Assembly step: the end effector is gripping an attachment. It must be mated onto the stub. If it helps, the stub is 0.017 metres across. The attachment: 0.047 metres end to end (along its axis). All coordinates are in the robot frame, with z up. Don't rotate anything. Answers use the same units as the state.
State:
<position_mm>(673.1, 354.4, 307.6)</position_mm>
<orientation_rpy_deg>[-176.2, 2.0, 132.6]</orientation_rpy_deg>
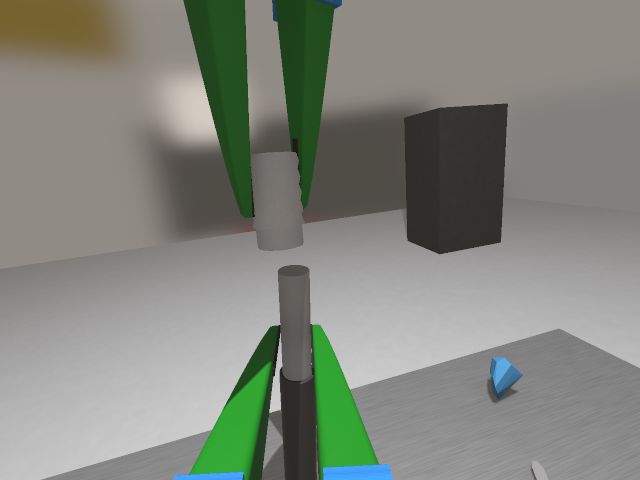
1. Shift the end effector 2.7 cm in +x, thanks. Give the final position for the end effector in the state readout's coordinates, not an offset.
(700.1, 354.4, 307.6)
